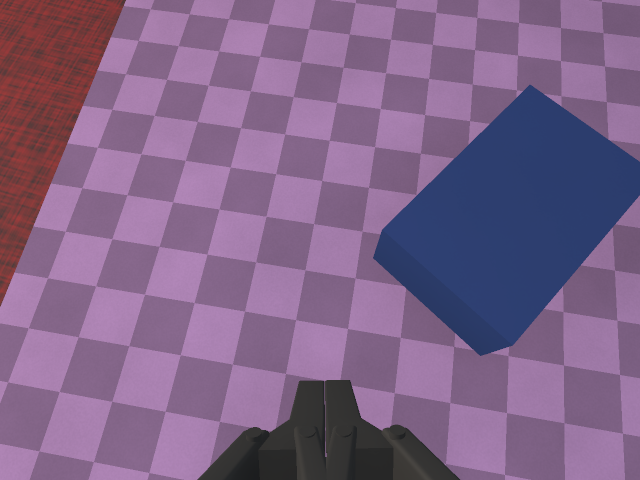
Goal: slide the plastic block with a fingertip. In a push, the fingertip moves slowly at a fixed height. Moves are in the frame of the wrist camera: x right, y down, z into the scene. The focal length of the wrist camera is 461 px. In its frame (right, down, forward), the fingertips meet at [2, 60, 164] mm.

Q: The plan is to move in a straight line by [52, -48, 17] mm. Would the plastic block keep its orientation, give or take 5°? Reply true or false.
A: true

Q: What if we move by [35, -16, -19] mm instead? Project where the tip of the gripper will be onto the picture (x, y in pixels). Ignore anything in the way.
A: [437, 380]

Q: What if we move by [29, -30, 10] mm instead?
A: [401, 319]
